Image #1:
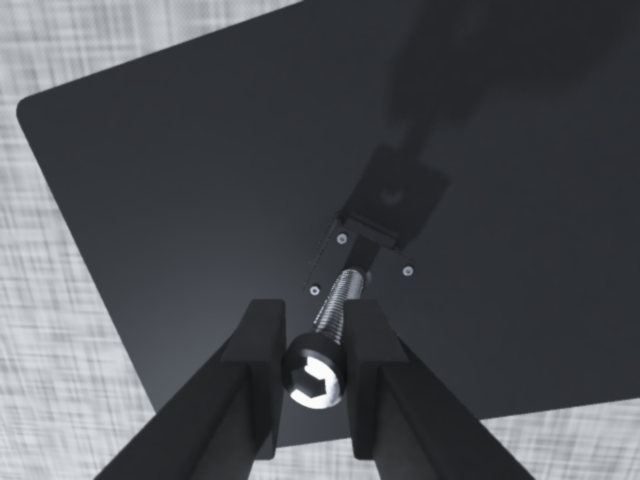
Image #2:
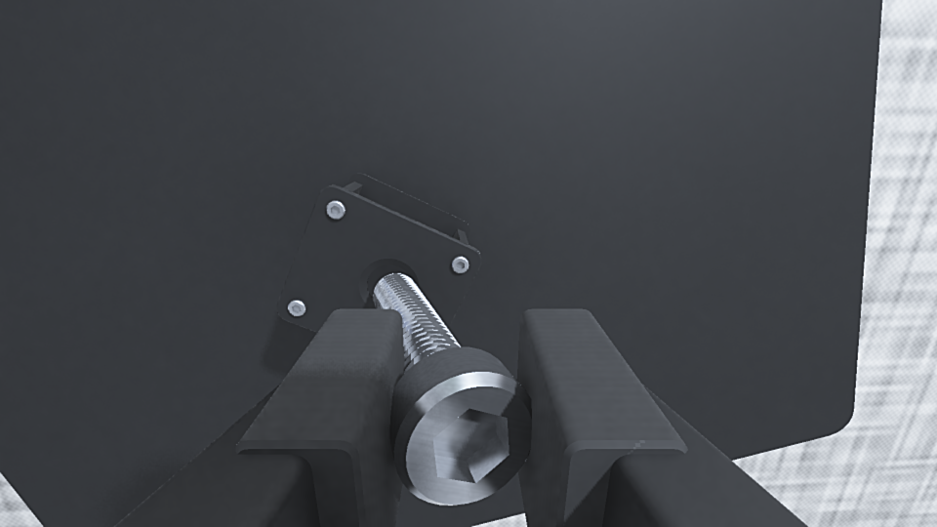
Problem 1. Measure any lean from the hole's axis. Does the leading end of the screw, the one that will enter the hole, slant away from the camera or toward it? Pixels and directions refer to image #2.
away
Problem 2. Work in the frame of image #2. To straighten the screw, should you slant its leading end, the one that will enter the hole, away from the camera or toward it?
toward
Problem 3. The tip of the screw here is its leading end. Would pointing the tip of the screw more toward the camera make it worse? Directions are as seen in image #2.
No
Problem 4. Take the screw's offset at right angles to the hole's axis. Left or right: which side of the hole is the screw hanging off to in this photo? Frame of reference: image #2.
right
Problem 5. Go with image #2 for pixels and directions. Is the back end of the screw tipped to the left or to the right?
right
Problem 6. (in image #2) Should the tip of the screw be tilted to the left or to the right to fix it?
The tip should be tilted to the right.
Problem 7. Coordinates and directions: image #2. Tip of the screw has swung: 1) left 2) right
1
